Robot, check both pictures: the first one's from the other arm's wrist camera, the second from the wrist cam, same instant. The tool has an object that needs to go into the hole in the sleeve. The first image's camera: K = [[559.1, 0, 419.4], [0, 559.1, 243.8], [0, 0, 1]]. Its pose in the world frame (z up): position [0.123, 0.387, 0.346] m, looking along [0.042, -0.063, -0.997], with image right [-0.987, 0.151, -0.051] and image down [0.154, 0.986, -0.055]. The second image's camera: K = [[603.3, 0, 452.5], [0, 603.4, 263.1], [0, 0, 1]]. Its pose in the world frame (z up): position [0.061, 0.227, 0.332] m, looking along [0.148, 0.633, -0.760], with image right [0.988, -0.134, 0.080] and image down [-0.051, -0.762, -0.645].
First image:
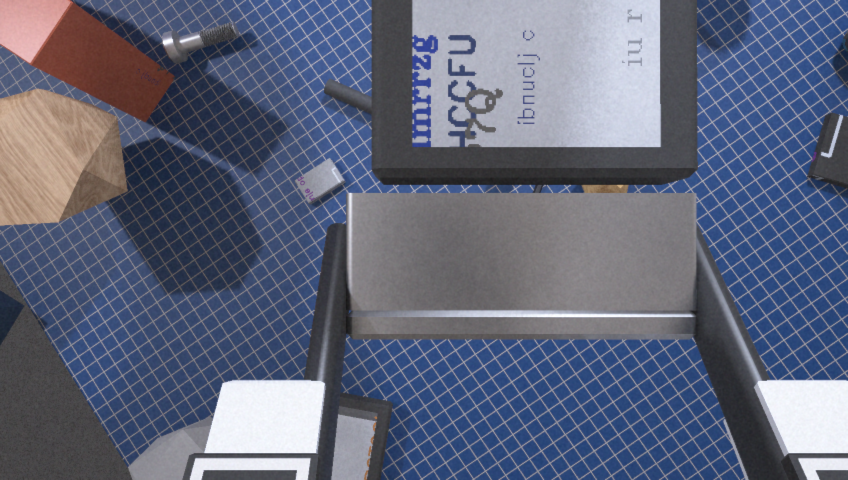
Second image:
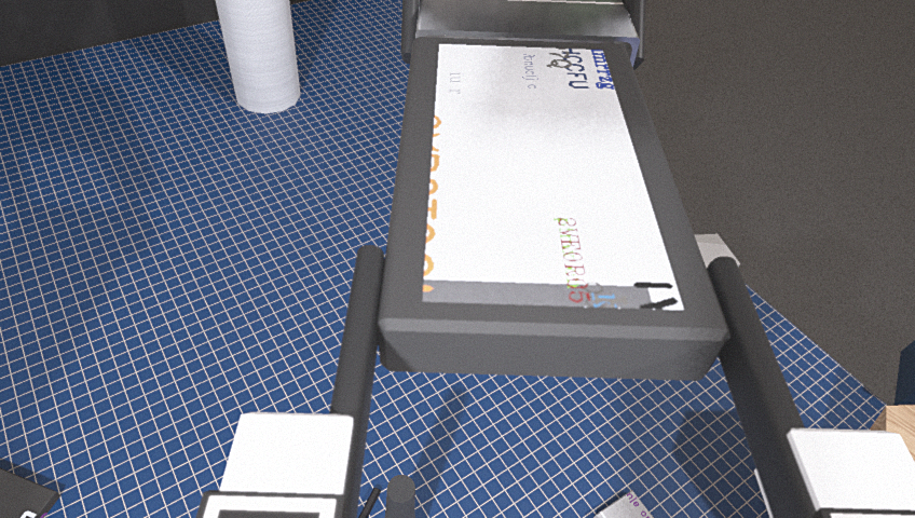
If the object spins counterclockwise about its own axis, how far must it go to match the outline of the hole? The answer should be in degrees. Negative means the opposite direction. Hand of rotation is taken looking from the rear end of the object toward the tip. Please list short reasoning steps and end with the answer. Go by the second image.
Across its tip, its midline runs from (418, 59) to (615, 66)
Matched to the hole, that would run from (418, 59) to (615, 66)
So it's rolled about 0°
Answer: 0

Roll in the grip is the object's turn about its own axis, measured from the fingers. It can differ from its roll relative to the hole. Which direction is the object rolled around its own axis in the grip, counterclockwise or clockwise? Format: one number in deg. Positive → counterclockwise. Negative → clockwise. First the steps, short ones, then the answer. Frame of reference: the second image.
Across its tip, its midline runs from (418, 59) to (615, 66)
Square in the fingers, that would run from (418, 59) to (615, 66)
So it's rolled about 0°
Answer: 0

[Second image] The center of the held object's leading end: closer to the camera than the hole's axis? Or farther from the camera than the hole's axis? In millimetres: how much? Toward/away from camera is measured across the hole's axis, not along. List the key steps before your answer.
The second image: tip at (517, 63), hole at (524, 64)
The first image: tip at (528, 181), hole at (513, 198)
Let g be the gap along the axis, d the offset away from the second image's camera, and s the offset to the right in the second image
s ≈ -2.0 mm
In the second image it looks -0.7 mm out along the axis: 0.49 g + 0.87 d + 0.01 s = -0.7
In the first image it looks 3.0 mm out along the axis: 1.0 g - 0.08 d + 0.03 s = 3.0
Solving: g = 2.9 mm, d = -2.4 mm
Answer: 2.4 mm closer

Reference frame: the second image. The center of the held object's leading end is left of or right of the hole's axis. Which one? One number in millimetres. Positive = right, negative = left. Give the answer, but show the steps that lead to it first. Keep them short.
Tip at (517, 63), hole at (524, 64)
Gap along the axis ≈ 2.9 mm
Pushed straight in, it lands at (516, 57)
Its miss has a component of 7.1 px left
Scale that way ≈ 3.63 px/mm
Offset = 7.1 / 3.63 = 2.0 mm
Answer: -2.0

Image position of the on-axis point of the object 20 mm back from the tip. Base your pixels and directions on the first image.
(528, 73)

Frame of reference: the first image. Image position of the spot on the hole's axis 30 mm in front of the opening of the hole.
(513, 38)

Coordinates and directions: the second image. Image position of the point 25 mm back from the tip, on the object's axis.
(522, 114)

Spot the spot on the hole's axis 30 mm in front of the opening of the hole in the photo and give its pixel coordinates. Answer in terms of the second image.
(532, 126)

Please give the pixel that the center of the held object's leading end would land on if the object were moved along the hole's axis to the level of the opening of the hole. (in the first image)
(528, 197)

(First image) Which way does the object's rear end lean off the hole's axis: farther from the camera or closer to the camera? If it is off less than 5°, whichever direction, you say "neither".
neither
